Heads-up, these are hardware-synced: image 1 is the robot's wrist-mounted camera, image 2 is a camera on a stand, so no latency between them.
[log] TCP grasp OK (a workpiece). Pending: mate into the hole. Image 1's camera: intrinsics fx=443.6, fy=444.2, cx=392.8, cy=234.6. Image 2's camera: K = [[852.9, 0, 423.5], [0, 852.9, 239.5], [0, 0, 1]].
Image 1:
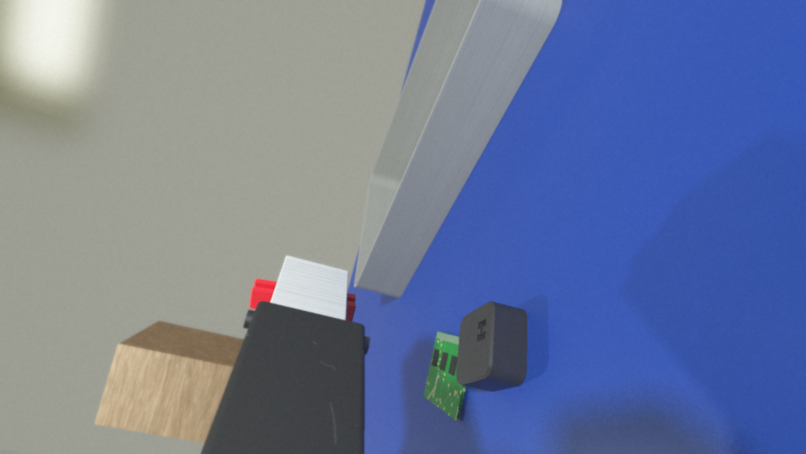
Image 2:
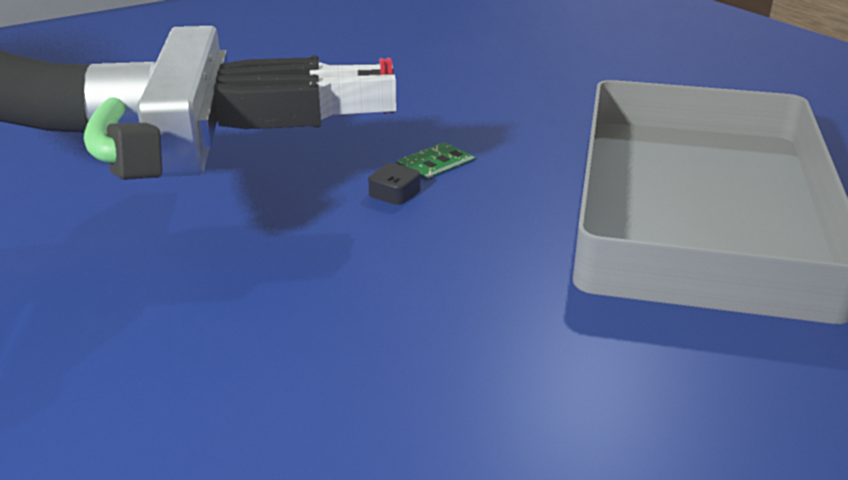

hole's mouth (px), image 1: [480, 330]
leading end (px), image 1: [354, 308]
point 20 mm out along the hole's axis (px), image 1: [434, 318]
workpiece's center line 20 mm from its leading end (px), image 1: [300, 300]
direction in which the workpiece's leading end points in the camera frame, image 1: [0.97, 0.18, 0.18]
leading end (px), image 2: [388, 112]
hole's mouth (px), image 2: [394, 179]
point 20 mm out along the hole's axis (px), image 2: [393, 154]
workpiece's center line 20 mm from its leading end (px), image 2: [386, 84]
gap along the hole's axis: 52 mm
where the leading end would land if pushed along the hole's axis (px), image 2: [390, 177]
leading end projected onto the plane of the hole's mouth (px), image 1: [480, 339]
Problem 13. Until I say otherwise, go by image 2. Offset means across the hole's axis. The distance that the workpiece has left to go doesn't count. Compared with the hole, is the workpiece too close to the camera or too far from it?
Too far
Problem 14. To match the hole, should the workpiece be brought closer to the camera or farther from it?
Closer
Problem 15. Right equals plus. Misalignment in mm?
-3 mm
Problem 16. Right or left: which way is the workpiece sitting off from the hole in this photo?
left
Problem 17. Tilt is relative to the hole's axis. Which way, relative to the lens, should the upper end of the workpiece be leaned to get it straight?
Toward the lens
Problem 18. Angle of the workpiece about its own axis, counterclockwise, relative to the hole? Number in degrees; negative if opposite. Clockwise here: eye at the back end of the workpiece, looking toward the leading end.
+38
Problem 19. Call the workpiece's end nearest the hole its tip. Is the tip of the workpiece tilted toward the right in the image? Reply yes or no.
yes
